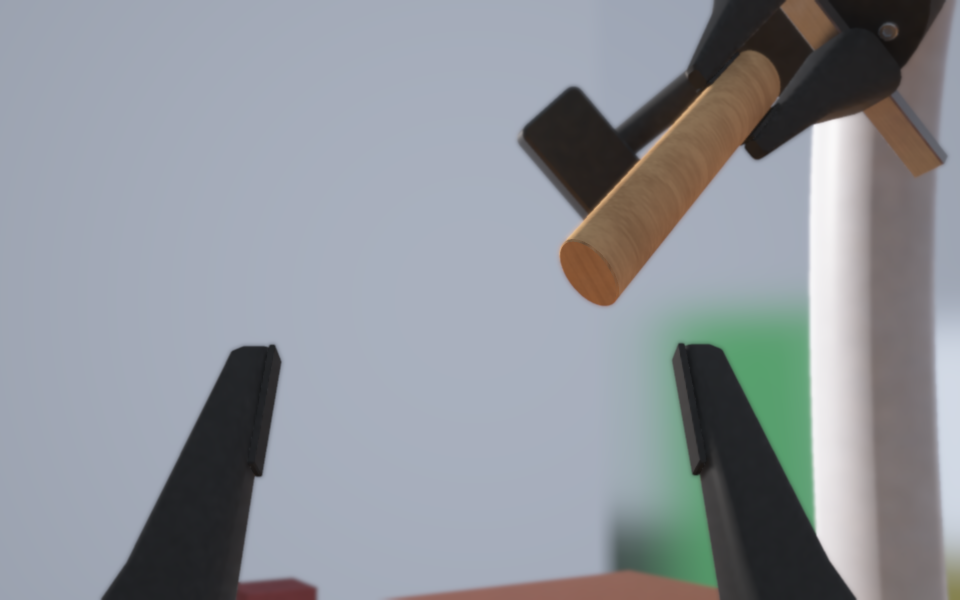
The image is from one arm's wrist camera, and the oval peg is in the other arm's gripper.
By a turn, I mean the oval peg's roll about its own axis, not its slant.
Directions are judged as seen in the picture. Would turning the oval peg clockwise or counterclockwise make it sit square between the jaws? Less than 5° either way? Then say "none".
Counterclockwise
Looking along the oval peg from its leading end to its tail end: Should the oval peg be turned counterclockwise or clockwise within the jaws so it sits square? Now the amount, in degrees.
15.0° counterclockwise
